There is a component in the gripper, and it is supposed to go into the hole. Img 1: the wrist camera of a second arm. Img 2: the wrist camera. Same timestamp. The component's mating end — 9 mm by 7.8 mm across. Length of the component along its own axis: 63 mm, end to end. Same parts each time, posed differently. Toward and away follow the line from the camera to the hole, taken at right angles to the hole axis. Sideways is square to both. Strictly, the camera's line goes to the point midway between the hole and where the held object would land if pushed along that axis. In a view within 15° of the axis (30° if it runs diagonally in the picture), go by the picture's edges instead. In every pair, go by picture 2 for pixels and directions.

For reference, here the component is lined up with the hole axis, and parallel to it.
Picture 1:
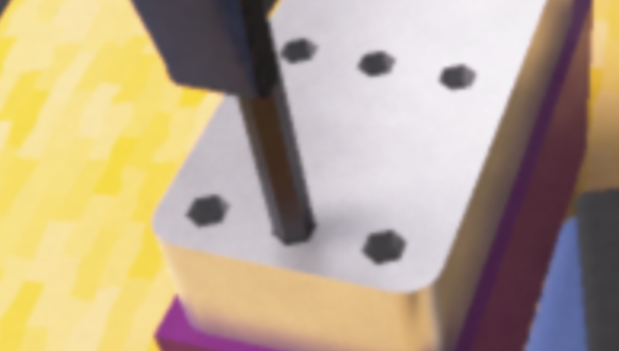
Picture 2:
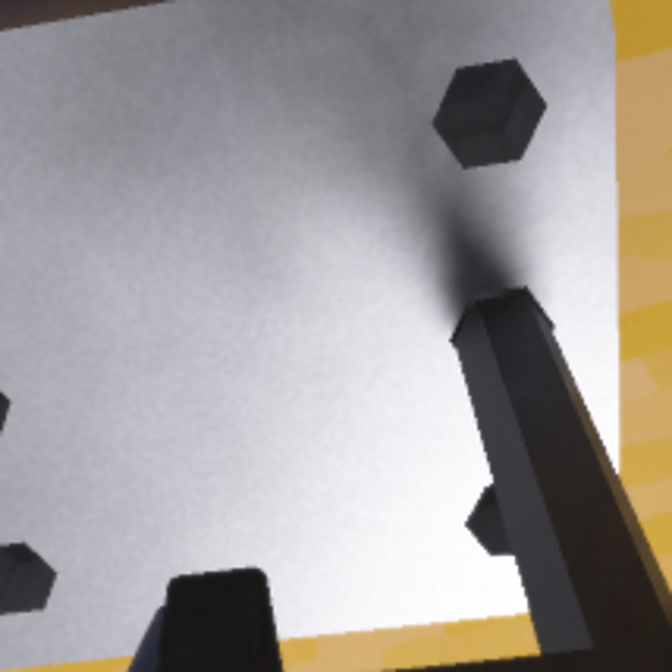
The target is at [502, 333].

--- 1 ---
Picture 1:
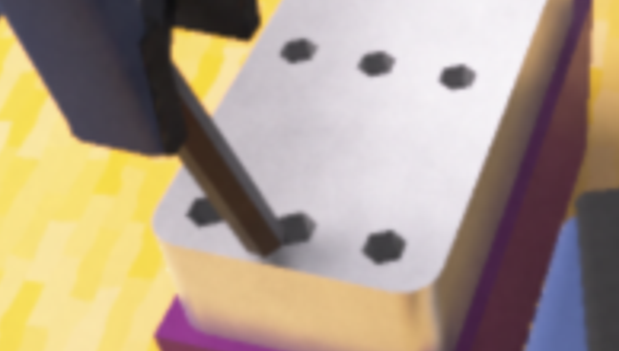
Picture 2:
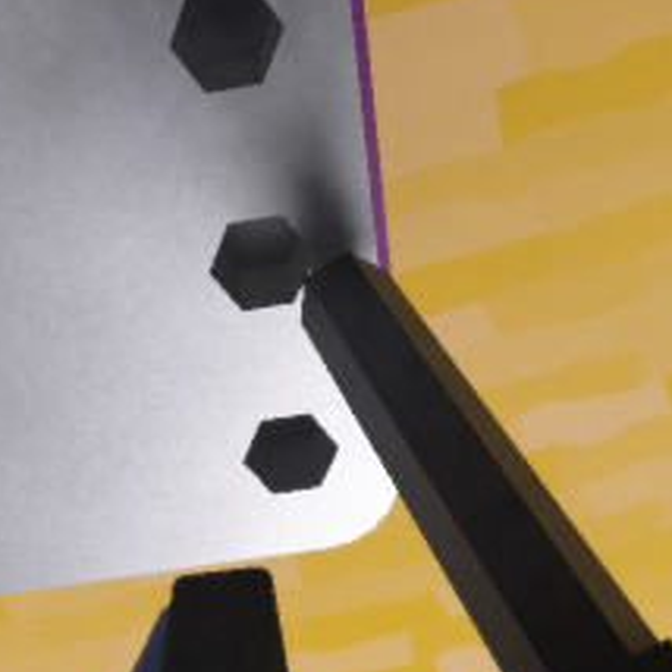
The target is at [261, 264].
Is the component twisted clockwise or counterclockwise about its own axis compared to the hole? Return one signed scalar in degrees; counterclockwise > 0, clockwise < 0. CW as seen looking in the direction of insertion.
19
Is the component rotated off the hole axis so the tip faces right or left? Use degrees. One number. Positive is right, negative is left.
-11
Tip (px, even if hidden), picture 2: [342, 295]
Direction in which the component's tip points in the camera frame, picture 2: [-0.21, -0.60, 0.77]

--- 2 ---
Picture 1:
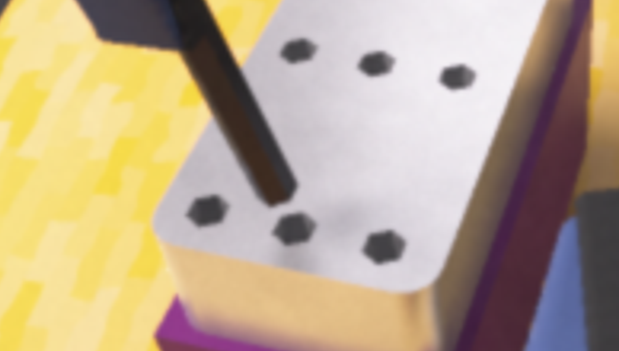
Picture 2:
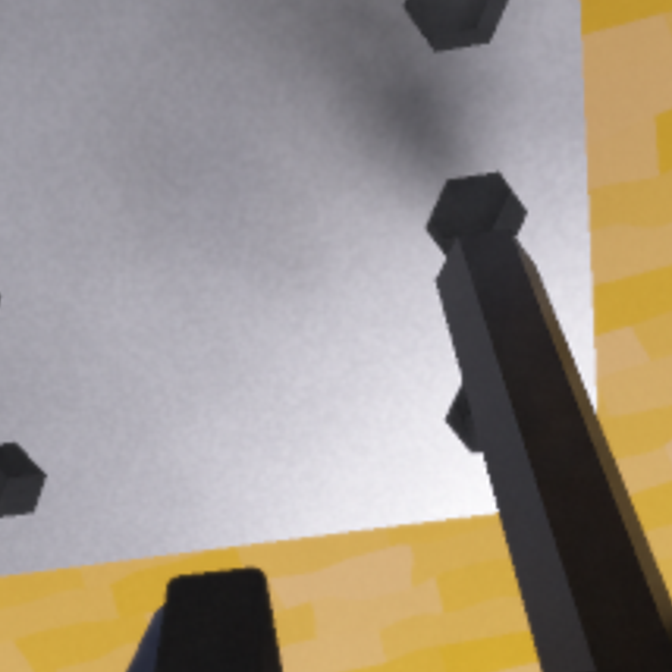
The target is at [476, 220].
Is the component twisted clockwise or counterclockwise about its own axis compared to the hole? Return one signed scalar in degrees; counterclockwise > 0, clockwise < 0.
-1
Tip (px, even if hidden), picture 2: [484, 269]
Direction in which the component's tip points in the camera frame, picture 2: [0.00, -0.64, 0.77]

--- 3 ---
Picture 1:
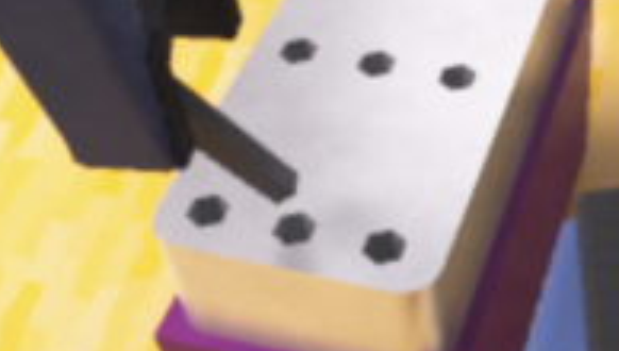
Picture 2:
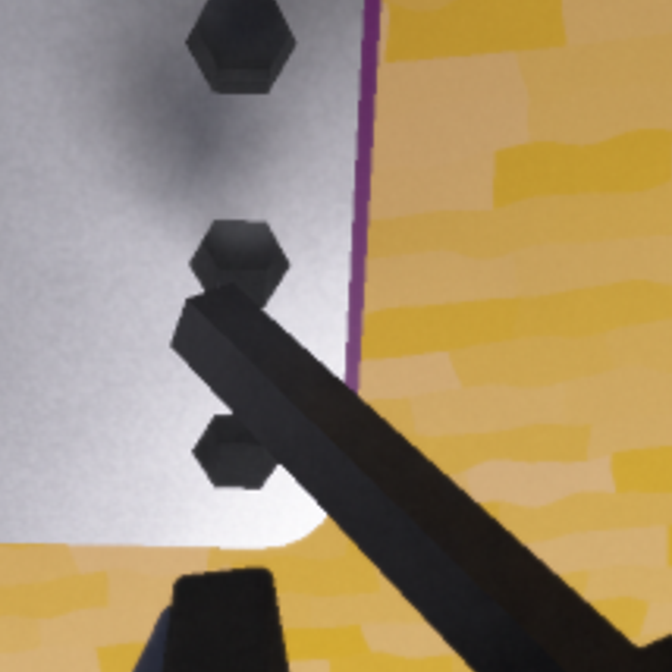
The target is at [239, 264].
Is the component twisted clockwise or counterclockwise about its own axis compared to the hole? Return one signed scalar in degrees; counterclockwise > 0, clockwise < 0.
9
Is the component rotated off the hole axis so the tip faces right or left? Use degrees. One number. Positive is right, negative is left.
-27
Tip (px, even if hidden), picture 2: [213, 327]
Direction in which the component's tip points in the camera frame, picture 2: [-0.40, -0.54, 0.74]

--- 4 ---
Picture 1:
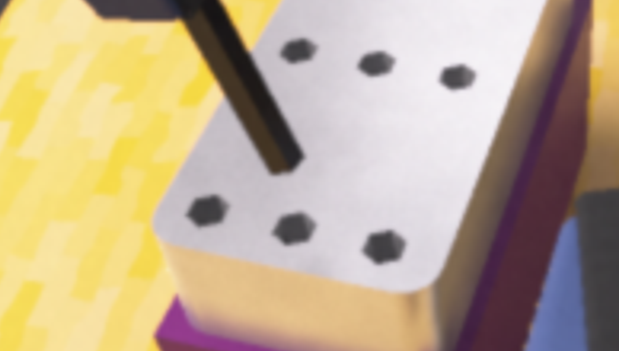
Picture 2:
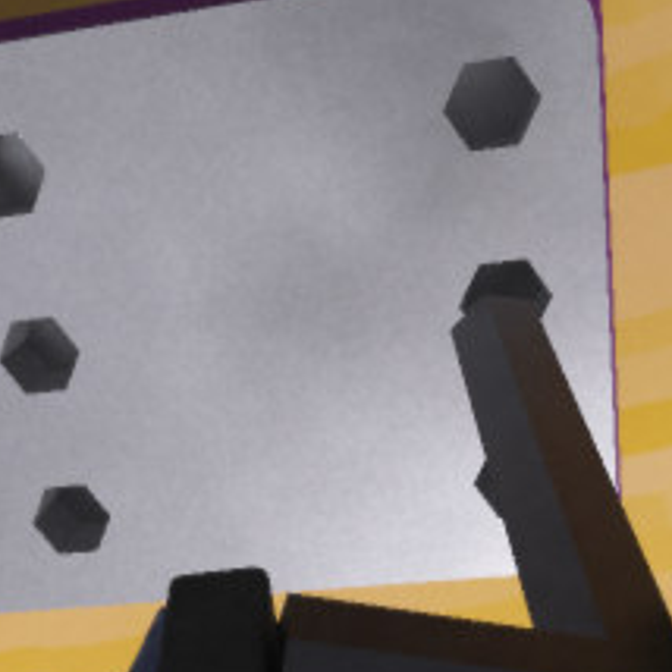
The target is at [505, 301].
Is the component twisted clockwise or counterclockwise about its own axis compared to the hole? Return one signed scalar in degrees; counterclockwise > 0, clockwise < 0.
-18
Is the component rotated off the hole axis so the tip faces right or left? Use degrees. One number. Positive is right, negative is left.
-6
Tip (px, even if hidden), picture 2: [496, 335]
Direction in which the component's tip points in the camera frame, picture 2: [0.05, -0.53, 0.85]
